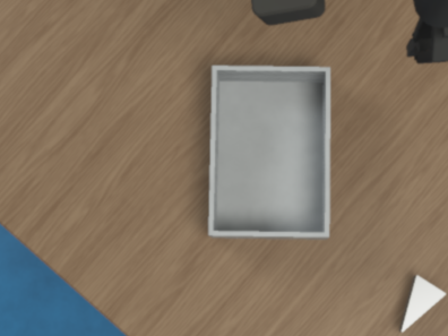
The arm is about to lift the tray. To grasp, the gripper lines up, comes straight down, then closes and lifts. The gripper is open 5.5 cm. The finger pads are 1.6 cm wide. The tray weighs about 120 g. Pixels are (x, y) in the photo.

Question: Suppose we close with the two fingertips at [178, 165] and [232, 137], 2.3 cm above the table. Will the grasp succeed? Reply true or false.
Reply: true
